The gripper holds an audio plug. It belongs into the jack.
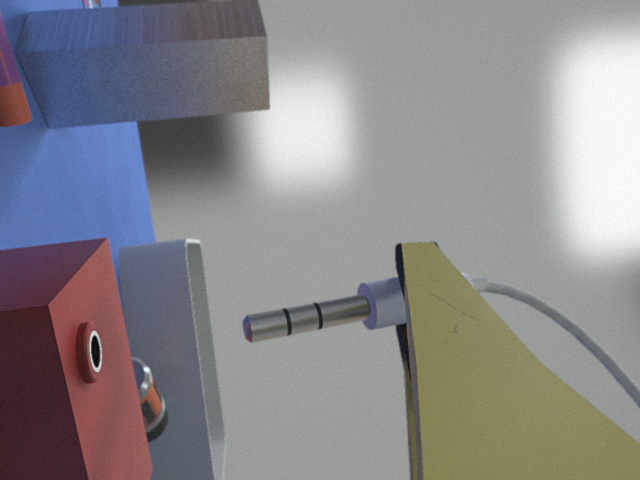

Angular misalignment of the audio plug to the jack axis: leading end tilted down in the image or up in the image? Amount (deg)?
2 deg down

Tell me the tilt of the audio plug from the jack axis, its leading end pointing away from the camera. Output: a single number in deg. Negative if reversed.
-10

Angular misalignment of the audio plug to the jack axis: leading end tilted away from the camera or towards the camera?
Towards
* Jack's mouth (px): (95, 351)
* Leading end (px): (244, 329)
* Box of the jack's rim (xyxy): [90, 335, 100, 367]
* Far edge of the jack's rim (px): (100, 350)
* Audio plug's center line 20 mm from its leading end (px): (328, 313)
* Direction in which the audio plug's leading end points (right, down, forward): [-0.94, 0.13, -0.33]
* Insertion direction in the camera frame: [-0.98, 0.12, -0.15]
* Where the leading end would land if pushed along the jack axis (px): (95, 352)
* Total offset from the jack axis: 0 mm
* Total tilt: 10 deg
